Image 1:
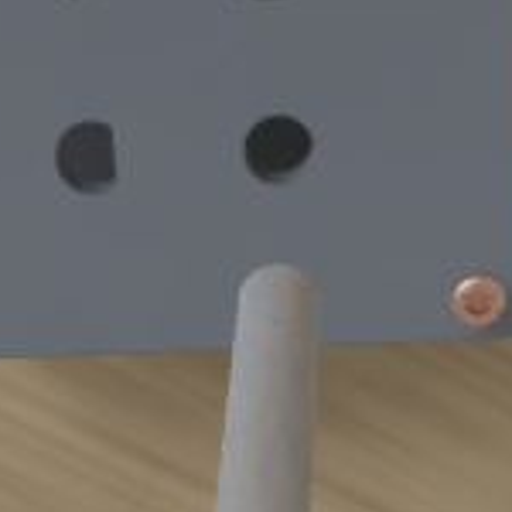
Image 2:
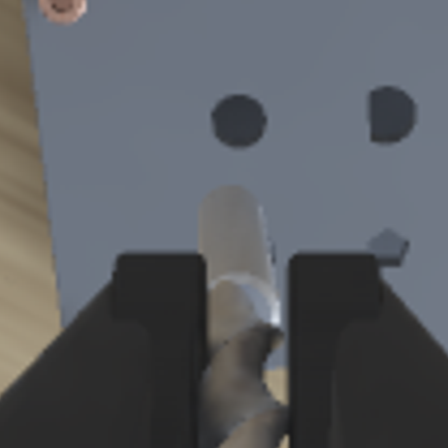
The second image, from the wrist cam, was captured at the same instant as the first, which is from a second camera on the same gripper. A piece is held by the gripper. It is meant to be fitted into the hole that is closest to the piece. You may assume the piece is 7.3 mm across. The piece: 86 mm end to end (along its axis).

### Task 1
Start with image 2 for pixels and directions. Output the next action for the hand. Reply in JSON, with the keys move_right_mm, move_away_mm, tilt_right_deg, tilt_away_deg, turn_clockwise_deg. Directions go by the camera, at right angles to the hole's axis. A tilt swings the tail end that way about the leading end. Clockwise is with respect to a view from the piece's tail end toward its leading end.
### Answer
{"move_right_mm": 0.0, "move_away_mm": 0.6, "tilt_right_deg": -2, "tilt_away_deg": 8, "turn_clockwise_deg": 0}
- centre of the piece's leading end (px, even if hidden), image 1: (280, 296)
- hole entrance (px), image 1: (278, 150)
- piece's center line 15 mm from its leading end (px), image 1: (272, 394)
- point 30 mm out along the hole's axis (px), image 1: (280, 261)
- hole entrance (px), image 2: (238, 121)
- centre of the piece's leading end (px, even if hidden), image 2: (230, 215)
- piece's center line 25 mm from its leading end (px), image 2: (235, 273)
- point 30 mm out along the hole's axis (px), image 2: (232, 199)
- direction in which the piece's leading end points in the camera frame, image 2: [-0.05, -0.29, 0.95]
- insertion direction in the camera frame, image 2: [0.00, -0.43, 0.90]
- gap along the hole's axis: 36.5 mm
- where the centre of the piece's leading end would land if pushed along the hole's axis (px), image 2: (238, 117)
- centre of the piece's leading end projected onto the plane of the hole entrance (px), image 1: (278, 156)
